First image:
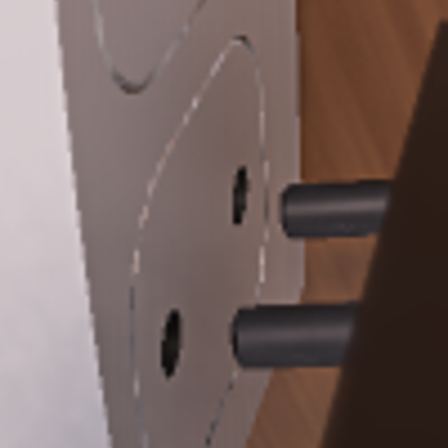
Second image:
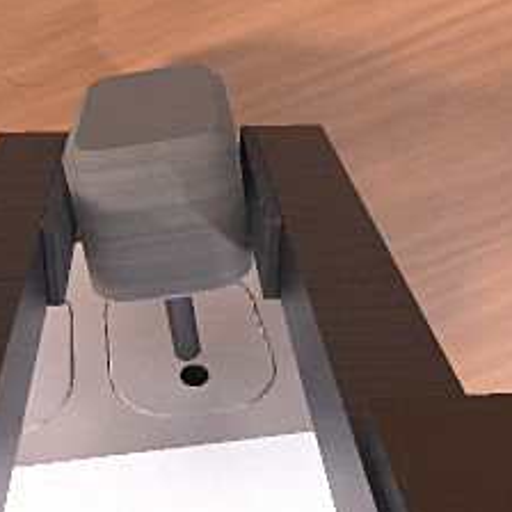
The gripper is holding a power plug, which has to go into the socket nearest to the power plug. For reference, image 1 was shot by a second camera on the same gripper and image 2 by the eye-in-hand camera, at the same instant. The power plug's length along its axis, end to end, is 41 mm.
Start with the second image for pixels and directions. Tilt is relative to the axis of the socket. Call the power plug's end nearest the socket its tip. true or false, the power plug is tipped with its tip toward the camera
true
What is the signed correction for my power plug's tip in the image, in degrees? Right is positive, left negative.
-8°
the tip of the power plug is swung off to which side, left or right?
right
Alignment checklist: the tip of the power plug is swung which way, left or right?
right
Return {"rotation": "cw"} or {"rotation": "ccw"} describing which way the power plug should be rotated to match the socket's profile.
{"rotation": "ccw"}
